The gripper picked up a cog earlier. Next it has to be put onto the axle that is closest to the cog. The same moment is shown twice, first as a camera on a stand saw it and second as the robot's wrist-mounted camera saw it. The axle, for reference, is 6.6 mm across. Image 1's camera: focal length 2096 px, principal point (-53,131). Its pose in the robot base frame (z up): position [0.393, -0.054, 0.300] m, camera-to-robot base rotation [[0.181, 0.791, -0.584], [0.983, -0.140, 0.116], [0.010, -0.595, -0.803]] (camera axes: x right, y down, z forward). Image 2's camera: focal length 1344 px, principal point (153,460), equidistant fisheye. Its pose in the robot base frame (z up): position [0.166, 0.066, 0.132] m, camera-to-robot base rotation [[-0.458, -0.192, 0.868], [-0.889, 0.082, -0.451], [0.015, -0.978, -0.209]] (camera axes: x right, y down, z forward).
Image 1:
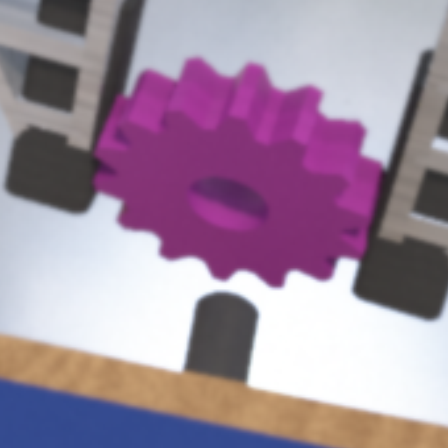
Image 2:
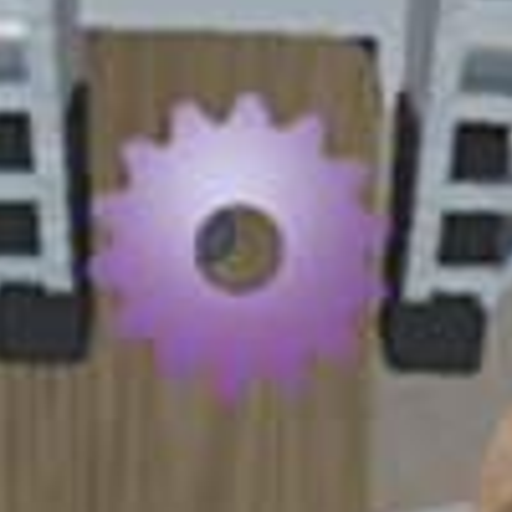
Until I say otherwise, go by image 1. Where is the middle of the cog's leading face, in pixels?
(227,204)
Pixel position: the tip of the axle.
(228,305)
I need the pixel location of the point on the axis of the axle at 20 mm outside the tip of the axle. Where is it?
(257,144)
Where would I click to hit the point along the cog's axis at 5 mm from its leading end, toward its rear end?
(240,166)
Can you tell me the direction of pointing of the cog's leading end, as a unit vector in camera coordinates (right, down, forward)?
[-0.34, 0.76, -0.56]
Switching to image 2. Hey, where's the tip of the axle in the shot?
(207,234)
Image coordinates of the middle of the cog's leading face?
(238,245)
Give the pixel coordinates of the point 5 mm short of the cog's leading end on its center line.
(238,247)
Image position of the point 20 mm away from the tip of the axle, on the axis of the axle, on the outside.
(229,243)
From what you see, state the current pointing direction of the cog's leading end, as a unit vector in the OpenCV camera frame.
[0.05, -0.20, 0.98]
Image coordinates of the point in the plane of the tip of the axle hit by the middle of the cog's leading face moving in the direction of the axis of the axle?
(224,239)
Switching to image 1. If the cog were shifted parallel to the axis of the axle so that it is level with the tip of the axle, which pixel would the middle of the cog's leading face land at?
(208,304)
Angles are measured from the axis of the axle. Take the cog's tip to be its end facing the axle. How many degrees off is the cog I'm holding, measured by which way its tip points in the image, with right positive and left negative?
-7°
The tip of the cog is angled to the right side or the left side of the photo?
It is angled to the left side.
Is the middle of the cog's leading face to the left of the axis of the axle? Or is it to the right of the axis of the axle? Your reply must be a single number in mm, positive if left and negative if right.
2
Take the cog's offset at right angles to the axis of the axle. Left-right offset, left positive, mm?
2 mm
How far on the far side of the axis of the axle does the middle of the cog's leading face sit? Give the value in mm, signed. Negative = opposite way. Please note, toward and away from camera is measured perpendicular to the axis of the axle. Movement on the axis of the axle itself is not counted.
1
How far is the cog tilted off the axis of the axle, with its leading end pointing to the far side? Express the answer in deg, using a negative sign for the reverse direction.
0
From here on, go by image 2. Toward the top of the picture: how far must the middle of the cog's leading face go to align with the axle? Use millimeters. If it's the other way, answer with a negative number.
1
